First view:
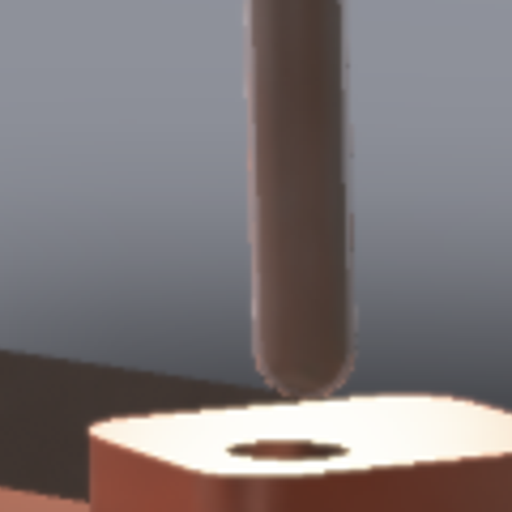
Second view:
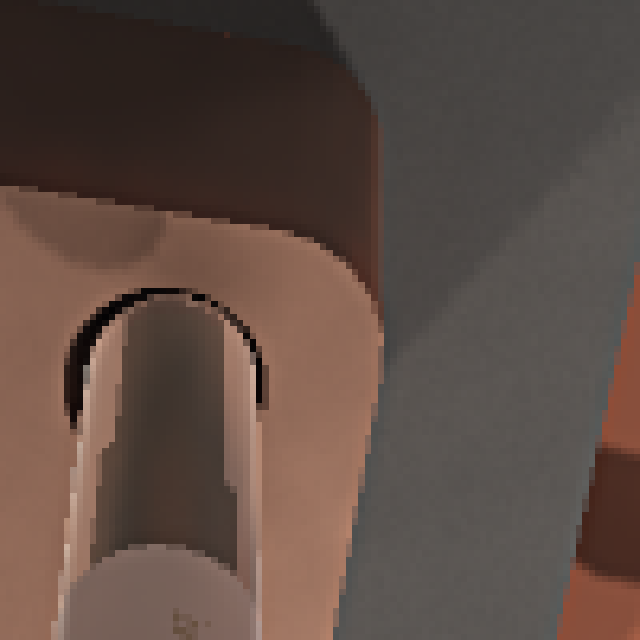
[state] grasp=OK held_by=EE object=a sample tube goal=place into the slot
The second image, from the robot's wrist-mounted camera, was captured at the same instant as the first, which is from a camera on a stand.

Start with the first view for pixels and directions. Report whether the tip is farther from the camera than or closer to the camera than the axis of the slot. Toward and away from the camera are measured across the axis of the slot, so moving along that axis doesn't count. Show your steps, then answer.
The first view: tip at (306, 398), slot at (288, 450)
The second view: tip at (172, 356), slot at (164, 386)
Let g be the gap along the axis, d the offset away from the first view's camera, and s the offset to the right in the first view
s ≈ 2.0 mm
In the first view it looks 5.9 mm out along the axis: 0.98 g + 0.18 d = 5.9
In the second view it looks -2.1 mm out along the axis: 0.32 g + 0.83 d - 0.45 s = -2.1
Solving: g = 6.8 mm, d = -4.1 mm
Answer: Closer
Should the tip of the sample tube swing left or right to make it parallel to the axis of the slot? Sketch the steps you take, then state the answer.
Tip at (306, 398)
30 mm back along its center line: (299, 132)
If it were straight, that would be at (308, 131)
The difference has a component of 8.7 px left
At about 9.07 px/mm, that's 8.7 / 9.07 = 1.0 mm
Its back end leans asin(1.0 / 30) = 2° that way, so its tip points right
Answer: Left
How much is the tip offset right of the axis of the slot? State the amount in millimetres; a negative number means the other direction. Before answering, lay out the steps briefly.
Tip at (306, 398), slot at (288, 450)
Gap along the axis ≈ 6.7 mm
Pushed straight in, it lands at (305, 457)
Its miss has a component of 17.9 px right
Scale that way ≈ 8.88 px/mm
Offset = 17.9 / 8.88 = 2.0 mm
Answer: +2.0
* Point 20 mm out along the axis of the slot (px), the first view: (289, 275)
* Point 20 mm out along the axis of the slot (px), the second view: (147, 484)
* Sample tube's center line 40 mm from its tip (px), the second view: (162, 574)
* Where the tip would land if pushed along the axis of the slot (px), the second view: (178, 326)
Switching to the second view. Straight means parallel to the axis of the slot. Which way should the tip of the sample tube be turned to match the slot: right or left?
Right
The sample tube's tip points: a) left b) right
a
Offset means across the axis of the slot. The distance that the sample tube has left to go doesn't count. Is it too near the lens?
Yes
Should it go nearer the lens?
No
